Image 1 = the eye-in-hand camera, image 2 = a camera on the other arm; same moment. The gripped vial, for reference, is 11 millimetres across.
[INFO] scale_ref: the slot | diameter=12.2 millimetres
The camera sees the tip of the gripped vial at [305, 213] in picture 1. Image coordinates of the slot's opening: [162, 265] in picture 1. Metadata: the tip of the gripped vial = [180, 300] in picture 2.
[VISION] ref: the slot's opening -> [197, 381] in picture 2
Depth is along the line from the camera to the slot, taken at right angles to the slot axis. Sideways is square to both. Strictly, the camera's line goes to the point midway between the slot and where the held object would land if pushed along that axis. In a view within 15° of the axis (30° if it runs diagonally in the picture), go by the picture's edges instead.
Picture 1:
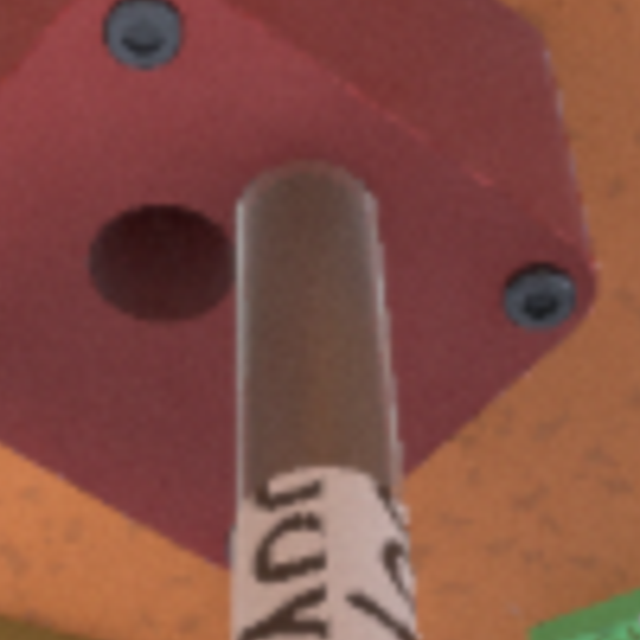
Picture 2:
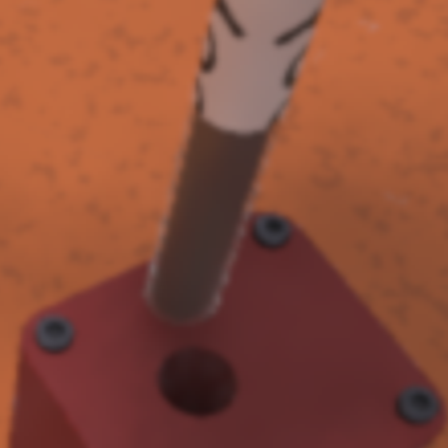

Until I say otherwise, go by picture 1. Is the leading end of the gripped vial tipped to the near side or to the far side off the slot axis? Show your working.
If it were straight, the gripped vial would be seen about 36° from end-on
It's seen about 34° from end-on
Its back end leans 36 - 34 = 2° to the near side, so its leading end points to the far side
=> far side

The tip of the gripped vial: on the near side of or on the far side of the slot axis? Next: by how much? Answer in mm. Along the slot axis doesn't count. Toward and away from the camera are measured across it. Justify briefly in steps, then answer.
Picture 1: leading end at [305, 213], slot at [162, 265]
Picture 2: leading end at [180, 300], slot at [197, 381]
Let g be the gap along the axis, d the offset away from picture 1's camera, and s the offset to the right in picture 1
s ≈ 11.3 mm
In picture 1 it looks -4.7 mm out along the axis: 0.61 g + 0.79 d - 0.04 s = -4.7
In picture 2 it looks -7.4 mm across the axis (right is positive): 1.0 d - 0.04 s = -7.4
Solving: g = 2.0 mm, d = -6.9 mm
=> 6.9 mm to the near side
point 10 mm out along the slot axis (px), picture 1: [158, 343]
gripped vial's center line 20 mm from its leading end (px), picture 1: [313, 370]
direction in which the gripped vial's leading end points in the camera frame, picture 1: [-0.01, -0.47, 0.88]
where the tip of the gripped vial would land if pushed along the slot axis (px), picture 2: [177, 308]
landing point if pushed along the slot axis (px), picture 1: [305, 197]

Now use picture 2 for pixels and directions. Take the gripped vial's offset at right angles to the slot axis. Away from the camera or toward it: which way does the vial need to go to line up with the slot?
toward

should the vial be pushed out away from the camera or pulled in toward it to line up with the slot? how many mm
pulled in toward the camera, 11.3 mm

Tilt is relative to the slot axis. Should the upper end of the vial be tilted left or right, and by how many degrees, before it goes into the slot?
Right, 2 degrees

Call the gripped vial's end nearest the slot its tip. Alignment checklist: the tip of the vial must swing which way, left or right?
left
